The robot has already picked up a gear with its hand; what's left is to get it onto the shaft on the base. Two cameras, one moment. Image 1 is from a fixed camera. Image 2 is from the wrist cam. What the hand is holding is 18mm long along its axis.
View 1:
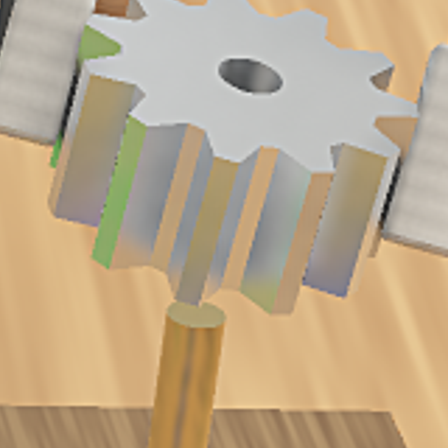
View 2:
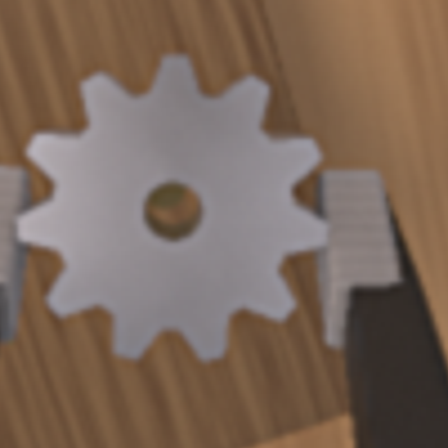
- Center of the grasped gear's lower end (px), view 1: (210, 217)
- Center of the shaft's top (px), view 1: (196, 314)
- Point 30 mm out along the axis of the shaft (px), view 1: (231, 65)
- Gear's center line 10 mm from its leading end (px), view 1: (232, 139)
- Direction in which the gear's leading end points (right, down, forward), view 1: [-0.23, 0.81, 0.54]
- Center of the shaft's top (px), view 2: (163, 186)
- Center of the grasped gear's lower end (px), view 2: (173, 196)
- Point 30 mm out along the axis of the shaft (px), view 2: (191, 230)
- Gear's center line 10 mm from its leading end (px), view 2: (173, 204)
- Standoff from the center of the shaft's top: 12 mm
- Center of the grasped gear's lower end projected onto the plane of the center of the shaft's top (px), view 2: (162, 181)
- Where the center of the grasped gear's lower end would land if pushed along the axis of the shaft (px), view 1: (196, 317)
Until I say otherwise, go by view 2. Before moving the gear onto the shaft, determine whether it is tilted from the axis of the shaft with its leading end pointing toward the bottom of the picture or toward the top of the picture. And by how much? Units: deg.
4.9 degrees down
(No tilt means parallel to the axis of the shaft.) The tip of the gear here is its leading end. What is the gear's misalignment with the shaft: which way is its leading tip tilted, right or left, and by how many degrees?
Right, 6.8 degrees
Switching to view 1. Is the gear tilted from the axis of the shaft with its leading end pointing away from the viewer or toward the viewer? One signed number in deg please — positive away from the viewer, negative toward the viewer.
+5.2
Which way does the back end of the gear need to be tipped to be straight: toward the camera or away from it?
The back end needs to be tipped away from the camera.
